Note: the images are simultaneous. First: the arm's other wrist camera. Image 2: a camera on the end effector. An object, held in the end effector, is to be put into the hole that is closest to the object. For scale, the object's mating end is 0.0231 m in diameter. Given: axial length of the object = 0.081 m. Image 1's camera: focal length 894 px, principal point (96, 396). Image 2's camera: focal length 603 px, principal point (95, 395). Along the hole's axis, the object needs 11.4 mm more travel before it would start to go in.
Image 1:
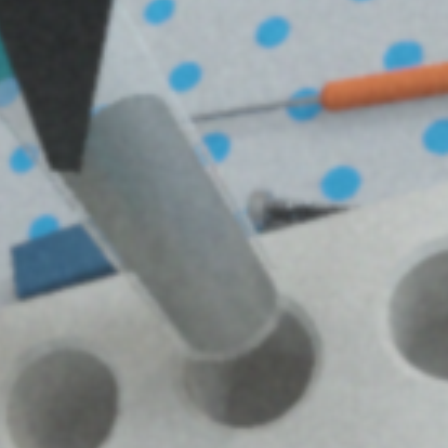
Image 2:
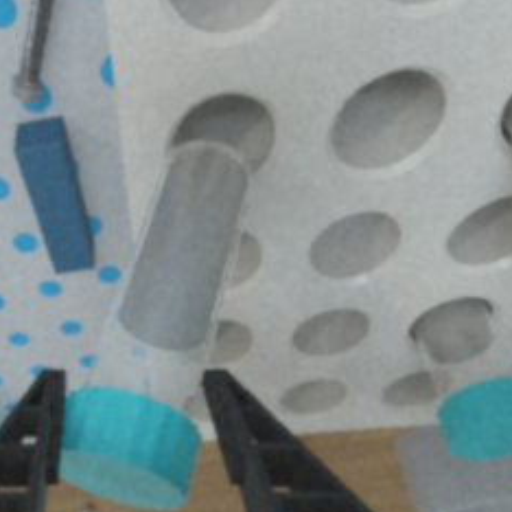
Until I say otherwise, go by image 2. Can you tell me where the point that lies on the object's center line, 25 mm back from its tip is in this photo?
(183, 254)

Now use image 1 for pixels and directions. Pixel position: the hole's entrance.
(244, 360)

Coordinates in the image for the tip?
(231, 314)

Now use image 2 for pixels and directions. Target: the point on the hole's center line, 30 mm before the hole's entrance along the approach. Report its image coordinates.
(239, 226)

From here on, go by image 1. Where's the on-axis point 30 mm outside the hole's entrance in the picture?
(201, 303)

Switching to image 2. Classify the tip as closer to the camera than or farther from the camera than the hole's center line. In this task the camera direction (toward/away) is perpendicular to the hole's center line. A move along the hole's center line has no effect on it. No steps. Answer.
Closer

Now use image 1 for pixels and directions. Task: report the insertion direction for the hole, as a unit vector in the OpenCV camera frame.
[0.38, 0.28, 0.88]

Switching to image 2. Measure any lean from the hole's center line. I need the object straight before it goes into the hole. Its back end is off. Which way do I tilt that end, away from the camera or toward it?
Toward the camera.

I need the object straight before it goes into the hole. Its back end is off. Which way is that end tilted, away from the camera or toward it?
Away from the camera.

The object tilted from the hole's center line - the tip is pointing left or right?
Right

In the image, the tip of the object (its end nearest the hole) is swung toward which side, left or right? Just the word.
right

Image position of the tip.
(208, 175)

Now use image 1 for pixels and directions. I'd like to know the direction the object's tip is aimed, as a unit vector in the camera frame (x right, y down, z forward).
[0.51, 0.54, 0.67]

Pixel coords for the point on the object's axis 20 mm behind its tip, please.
(183, 245)

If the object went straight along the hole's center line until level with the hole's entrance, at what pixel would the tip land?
(245, 335)

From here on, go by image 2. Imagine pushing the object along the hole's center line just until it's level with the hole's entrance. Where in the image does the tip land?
(203, 147)

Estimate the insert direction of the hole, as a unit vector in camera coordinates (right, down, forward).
[0.00, -0.82, 0.57]

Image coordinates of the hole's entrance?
(224, 148)
